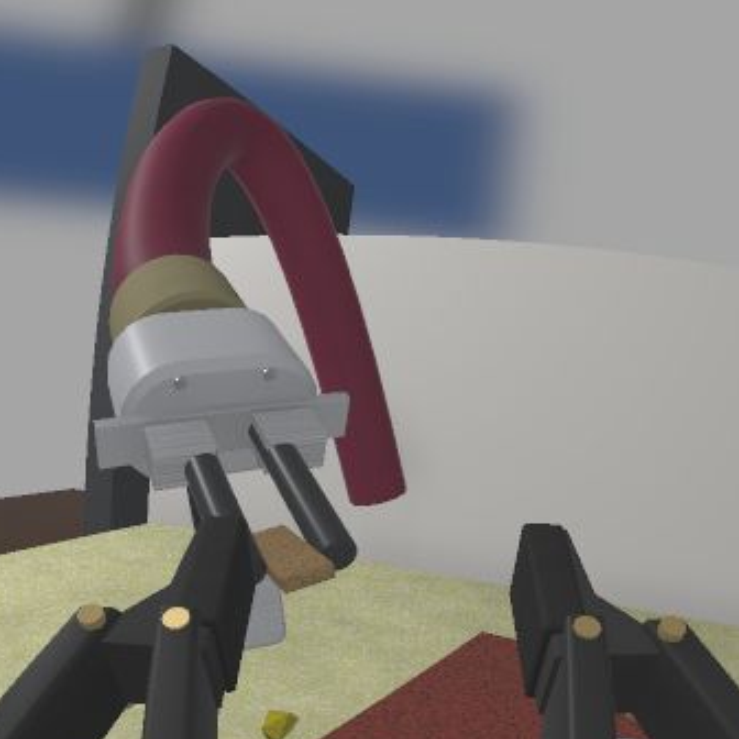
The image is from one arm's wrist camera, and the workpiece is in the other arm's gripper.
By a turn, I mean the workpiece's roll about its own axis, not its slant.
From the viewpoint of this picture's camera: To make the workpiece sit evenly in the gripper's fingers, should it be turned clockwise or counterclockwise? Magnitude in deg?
Clockwise, 7.1°

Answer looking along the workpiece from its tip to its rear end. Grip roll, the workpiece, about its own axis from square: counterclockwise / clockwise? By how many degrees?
Counterclockwise, 7.1°

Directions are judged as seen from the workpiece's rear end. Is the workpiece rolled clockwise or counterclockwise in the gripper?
Clockwise

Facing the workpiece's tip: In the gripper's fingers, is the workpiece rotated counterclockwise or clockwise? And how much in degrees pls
Counterclockwise, 7.1°
